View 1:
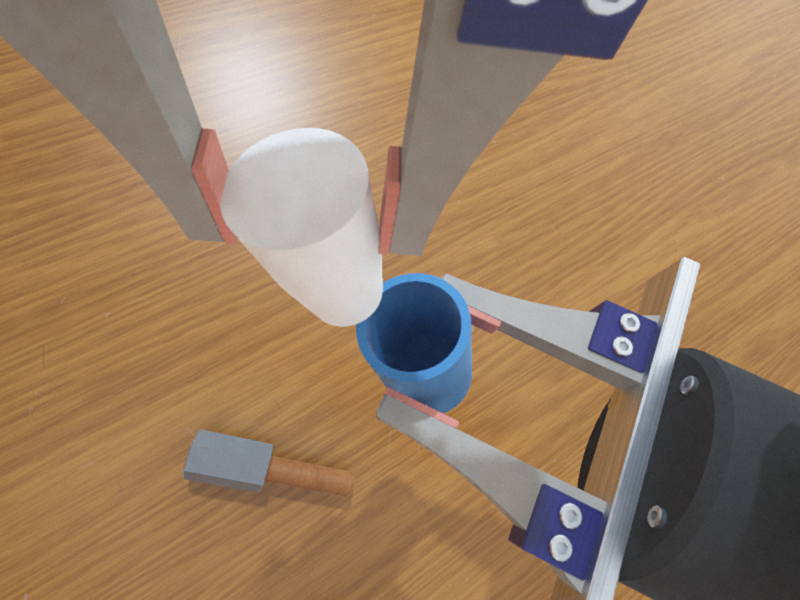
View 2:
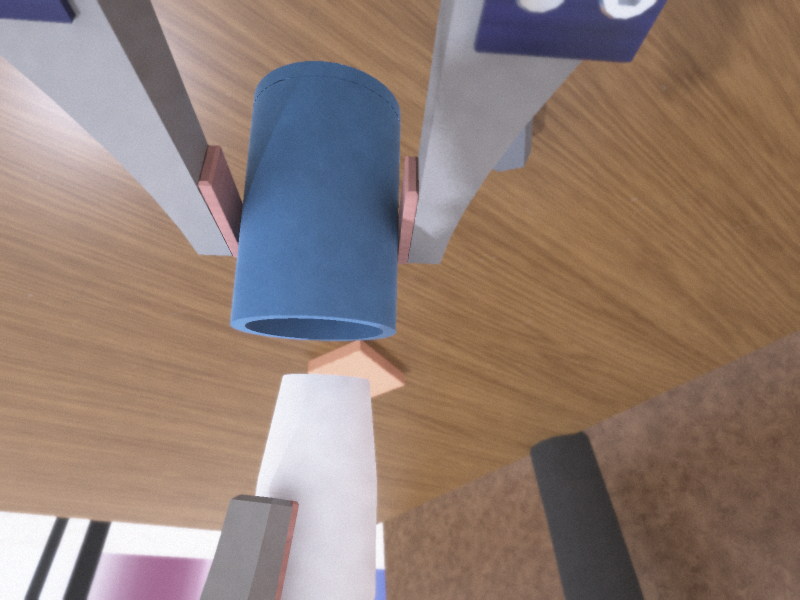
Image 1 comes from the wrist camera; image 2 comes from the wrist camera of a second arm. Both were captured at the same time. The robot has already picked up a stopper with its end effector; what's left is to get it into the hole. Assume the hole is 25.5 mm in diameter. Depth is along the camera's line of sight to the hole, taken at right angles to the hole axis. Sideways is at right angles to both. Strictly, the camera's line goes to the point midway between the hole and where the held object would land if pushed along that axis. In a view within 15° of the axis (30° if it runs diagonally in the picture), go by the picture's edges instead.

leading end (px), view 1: (345,292)
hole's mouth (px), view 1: (412,324)
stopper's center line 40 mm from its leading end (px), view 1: (297,192)
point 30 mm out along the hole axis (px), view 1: (393,269)
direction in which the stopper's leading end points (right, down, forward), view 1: [0.10, 0.42, 0.90]
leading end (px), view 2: (326,378)
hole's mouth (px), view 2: (315,330)
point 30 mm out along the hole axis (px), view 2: (305,501)
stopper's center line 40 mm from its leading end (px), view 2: (310,581)
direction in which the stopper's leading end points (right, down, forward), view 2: [0.04, -0.96, 0.26]
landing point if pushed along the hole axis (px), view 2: (328,342)
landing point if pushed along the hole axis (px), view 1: (353,304)
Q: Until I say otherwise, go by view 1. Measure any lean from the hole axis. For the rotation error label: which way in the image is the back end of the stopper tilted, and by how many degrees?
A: Right, 3°
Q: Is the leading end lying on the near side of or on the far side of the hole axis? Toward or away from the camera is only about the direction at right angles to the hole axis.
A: far side
